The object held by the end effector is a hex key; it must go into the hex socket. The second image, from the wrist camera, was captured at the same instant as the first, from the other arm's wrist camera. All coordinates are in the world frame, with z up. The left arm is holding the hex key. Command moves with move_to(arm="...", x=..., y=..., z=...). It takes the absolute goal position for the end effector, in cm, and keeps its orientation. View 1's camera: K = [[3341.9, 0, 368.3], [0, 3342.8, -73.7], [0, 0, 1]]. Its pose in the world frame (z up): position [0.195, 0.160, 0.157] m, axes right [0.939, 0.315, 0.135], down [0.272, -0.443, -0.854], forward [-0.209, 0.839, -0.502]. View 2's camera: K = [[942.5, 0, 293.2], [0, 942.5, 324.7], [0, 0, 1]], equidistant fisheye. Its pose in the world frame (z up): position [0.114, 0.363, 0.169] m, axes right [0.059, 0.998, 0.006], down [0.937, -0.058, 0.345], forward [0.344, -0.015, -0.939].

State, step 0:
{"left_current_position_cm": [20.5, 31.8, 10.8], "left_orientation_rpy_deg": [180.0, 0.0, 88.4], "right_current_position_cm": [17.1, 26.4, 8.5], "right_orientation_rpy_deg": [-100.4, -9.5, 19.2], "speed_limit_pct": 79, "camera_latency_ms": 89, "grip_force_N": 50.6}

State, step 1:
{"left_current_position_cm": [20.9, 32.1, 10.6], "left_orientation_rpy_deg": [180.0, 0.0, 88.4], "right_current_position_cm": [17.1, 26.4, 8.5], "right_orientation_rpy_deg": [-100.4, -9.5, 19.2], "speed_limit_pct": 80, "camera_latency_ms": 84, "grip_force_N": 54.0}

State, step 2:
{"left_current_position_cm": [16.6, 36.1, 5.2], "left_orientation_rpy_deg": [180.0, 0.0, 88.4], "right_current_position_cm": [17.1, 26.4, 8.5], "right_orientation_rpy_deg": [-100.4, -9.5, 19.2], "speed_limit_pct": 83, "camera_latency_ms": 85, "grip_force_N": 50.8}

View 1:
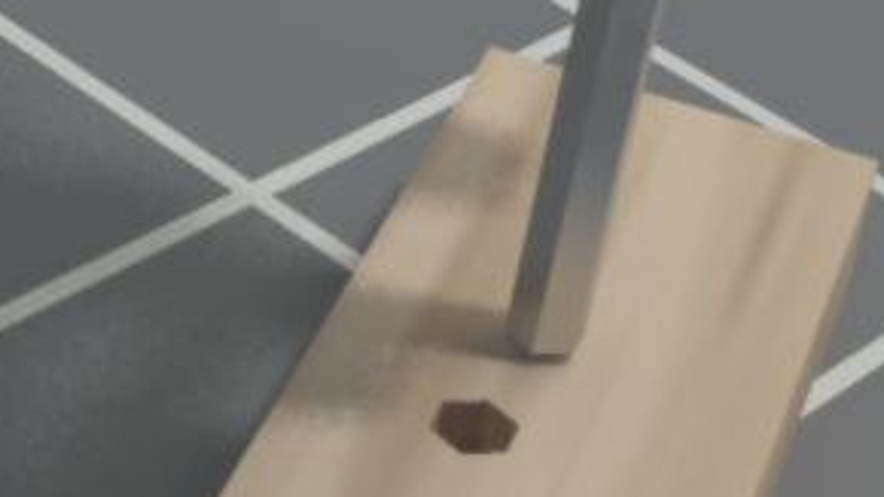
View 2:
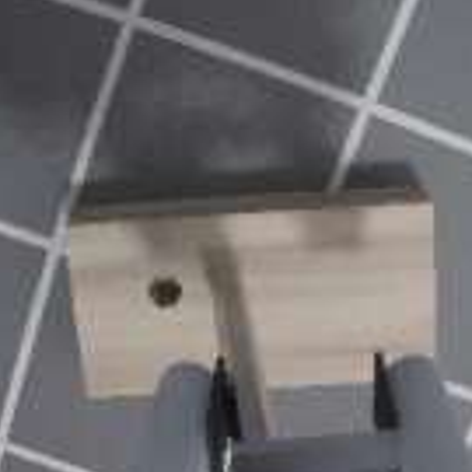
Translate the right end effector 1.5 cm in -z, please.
move_to(arm="right", x=17.1, y=26.4, z=7.0)
